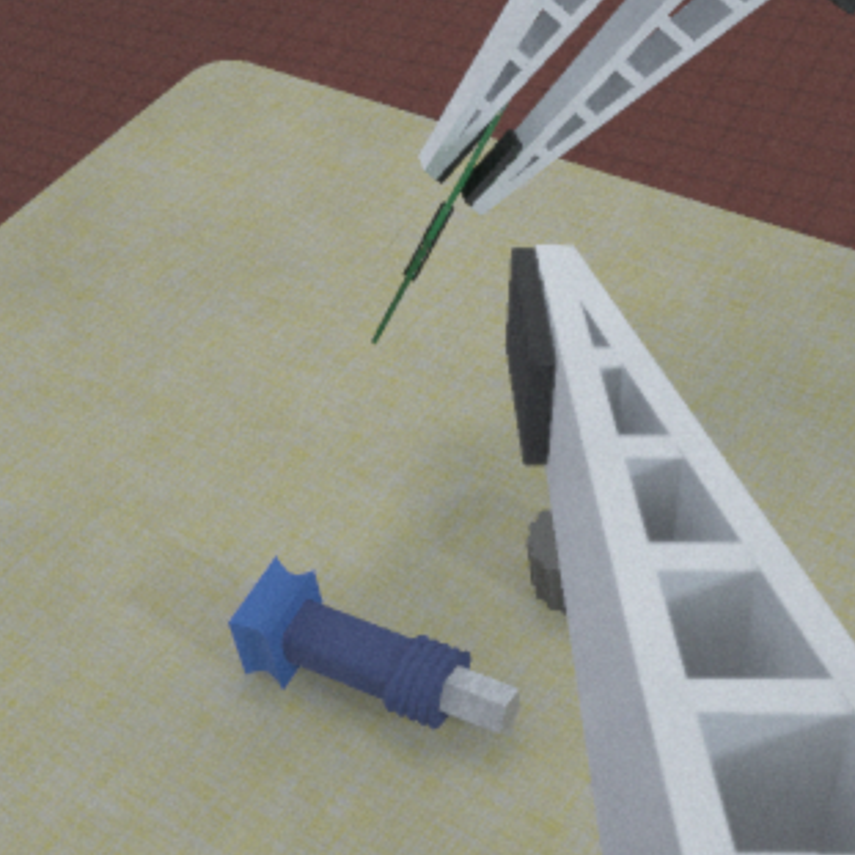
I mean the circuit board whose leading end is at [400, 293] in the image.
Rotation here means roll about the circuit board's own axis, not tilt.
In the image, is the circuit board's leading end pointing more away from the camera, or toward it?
Toward
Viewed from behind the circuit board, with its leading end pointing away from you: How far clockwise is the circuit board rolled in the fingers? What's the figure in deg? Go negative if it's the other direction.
19.8
